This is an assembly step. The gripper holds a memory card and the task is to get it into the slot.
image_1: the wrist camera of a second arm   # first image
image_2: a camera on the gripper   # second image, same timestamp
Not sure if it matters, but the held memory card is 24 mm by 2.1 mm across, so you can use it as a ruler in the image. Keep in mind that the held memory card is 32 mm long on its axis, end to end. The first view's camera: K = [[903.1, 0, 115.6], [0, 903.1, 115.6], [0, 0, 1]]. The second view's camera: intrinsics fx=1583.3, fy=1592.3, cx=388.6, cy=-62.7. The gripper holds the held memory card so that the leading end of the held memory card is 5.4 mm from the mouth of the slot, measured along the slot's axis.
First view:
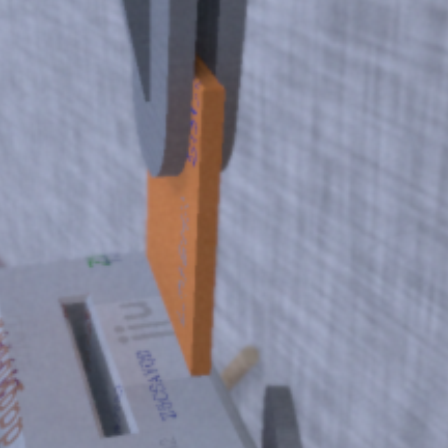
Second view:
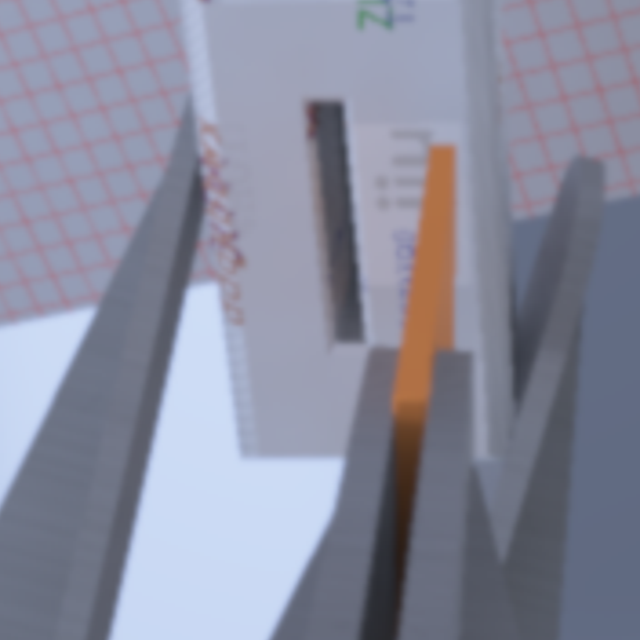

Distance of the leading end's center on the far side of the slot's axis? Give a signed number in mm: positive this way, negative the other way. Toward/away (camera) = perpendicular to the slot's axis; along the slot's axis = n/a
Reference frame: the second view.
-2

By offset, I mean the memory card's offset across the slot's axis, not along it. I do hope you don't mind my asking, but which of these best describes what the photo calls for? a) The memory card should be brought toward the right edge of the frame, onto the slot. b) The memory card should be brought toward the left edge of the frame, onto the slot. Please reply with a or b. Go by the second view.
b

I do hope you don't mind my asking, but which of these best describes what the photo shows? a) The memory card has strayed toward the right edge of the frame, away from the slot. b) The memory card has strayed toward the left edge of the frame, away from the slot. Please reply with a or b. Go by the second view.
a

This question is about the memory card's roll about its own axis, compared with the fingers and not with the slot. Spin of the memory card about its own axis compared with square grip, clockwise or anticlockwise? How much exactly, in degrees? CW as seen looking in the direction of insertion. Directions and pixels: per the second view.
0°

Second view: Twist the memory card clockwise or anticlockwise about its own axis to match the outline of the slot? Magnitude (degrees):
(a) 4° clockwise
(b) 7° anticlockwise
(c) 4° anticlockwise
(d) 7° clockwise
c

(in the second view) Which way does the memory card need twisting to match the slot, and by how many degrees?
Counterclockwise, 4°

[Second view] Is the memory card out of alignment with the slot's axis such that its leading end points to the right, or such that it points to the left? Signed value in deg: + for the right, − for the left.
0
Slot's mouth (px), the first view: (94, 357)
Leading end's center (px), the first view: (175, 310)
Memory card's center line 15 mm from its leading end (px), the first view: (178, 195)
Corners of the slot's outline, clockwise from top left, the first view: (64, 300), (85, 297), (131, 429), (105, 433)
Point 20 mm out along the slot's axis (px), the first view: (92, 205)
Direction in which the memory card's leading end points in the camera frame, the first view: [0.00, 0.92, 0.39]
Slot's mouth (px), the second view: (338, 230)
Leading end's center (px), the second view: (443, 269)
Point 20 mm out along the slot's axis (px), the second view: (305, 374)
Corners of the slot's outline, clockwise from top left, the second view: (310, 104), (343, 103), (365, 348), (334, 348)
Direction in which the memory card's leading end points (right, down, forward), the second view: [0.10, -0.37, 0.92]
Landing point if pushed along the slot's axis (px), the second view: (447, 233)
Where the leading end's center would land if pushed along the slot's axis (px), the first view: (173, 349)
